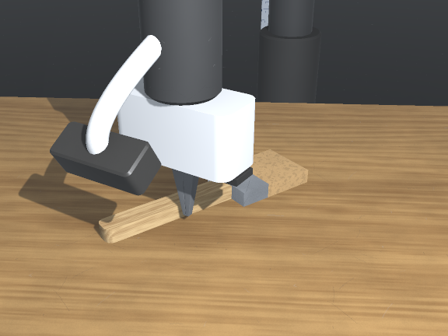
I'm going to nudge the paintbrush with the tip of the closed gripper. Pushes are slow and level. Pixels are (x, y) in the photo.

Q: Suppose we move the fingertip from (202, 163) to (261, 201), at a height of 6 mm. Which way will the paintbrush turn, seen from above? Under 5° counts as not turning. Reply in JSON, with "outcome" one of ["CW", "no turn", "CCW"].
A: {"outcome": "CW"}
